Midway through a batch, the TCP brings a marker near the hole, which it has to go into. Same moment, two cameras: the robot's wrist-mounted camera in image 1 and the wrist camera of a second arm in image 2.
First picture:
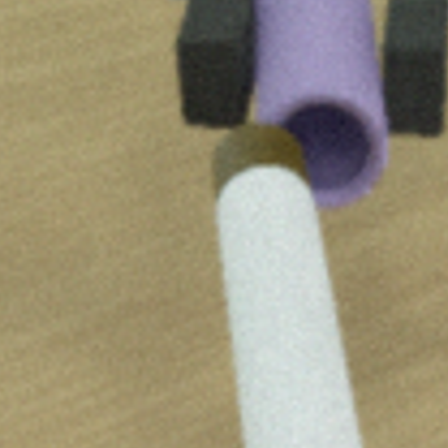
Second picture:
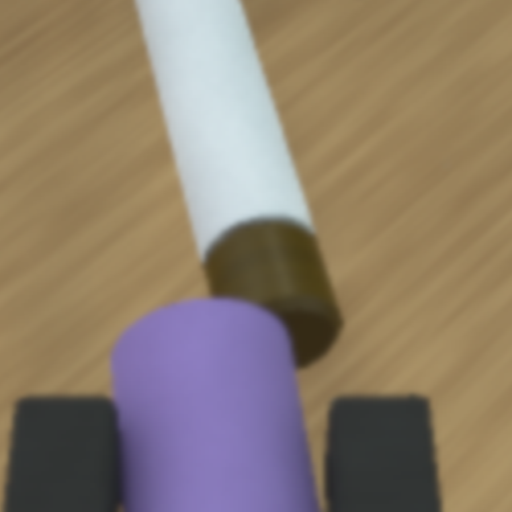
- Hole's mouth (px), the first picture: (322,153)
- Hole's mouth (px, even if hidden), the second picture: (200,352)
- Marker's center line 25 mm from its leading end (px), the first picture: (276,276)
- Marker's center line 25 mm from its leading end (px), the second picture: (233,161)

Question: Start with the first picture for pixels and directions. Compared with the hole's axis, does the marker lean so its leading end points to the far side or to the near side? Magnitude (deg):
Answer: 0°
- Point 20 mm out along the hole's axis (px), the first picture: (327,243)
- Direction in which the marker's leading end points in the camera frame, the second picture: [0.22, 0.74, -0.63]
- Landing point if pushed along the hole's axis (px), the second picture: (286,348)

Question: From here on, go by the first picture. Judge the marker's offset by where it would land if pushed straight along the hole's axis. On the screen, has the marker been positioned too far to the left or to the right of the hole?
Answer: It has been positioned too far to the left.

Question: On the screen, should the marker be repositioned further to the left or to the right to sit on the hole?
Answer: It should be repositioned further to the right.
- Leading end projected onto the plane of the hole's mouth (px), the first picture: (257,158)
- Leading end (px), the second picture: (286,343)
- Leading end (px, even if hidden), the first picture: (257,160)

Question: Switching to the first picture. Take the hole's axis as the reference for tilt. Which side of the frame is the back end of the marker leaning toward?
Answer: Right

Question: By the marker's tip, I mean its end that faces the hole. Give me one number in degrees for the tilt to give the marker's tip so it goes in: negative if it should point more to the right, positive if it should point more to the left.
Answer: -5°
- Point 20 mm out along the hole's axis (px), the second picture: (180,199)
